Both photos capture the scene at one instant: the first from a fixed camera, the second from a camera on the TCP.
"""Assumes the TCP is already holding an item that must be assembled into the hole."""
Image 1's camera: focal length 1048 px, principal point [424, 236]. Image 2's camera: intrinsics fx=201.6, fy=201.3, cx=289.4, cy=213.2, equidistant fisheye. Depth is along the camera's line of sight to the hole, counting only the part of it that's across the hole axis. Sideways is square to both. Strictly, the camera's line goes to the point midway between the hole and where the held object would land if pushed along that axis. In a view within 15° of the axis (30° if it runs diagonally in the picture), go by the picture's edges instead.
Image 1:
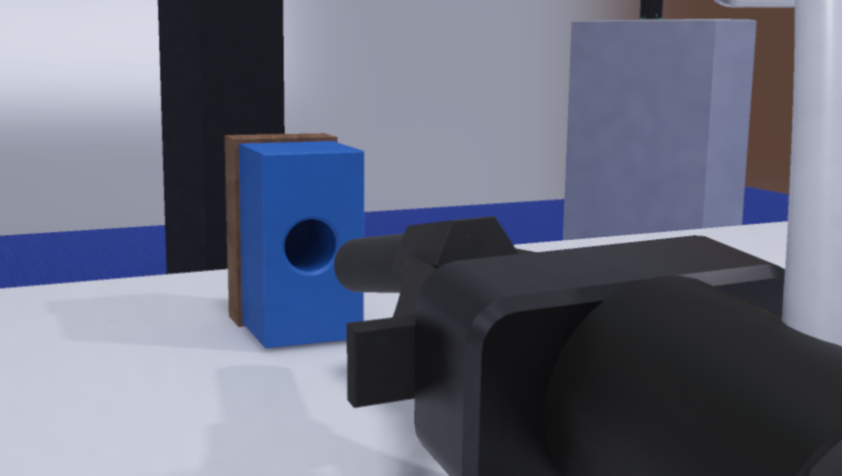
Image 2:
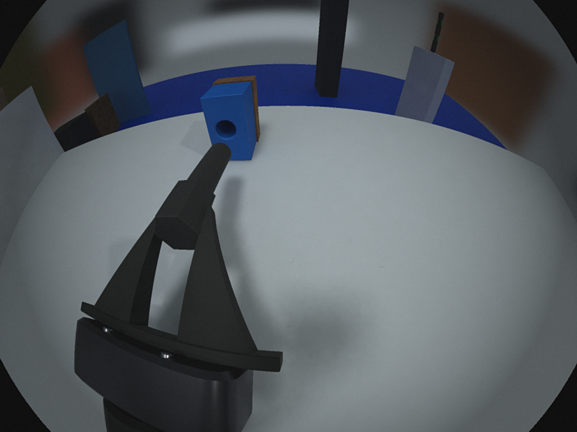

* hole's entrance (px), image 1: [311, 246]
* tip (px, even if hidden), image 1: [357, 265]
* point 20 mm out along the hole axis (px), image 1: [326, 255]
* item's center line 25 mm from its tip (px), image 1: [382, 264]
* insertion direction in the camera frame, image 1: [-0.38, -0.18, 0.91]
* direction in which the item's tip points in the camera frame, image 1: [-0.42, 0.04, 0.91]
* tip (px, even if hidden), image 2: [220, 152]
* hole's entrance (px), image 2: [225, 130]
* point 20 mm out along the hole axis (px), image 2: [220, 140]
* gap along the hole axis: 39.3 mm
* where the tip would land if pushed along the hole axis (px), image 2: [231, 130]
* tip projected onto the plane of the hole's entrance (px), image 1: [326, 246]
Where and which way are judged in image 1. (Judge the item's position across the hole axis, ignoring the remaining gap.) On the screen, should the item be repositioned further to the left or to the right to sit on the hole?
It should be repositioned further to the left.
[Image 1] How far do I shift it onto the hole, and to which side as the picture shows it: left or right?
6.4 mm to the left
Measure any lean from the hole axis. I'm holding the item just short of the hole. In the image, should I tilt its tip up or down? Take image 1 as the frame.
Up
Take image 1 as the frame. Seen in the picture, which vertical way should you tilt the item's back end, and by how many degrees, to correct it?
Down, 13°
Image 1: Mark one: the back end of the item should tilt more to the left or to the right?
left
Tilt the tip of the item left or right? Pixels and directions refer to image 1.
Right
